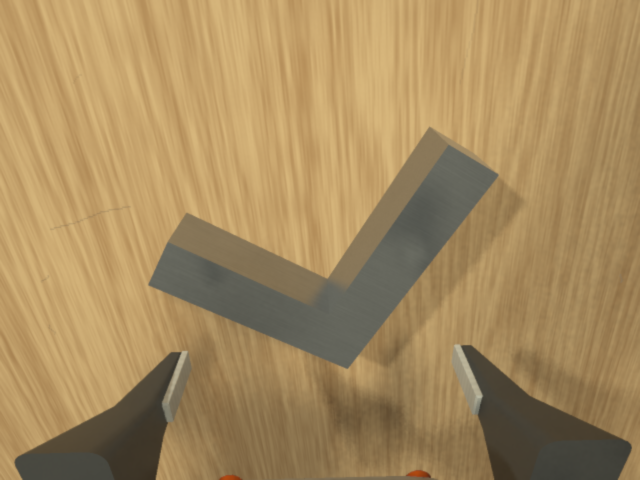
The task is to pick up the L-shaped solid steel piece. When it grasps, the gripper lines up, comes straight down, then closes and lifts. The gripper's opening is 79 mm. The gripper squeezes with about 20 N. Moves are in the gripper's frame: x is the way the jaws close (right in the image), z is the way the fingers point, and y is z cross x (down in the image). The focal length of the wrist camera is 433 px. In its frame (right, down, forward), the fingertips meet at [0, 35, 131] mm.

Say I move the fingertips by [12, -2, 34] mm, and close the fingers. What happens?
A finger hits the L-shaped solid steel piece on the way in.

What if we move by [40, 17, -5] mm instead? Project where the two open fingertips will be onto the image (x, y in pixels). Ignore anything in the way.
[323, 410] and [578, 404]

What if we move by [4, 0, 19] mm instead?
[215, 319] and [446, 314]
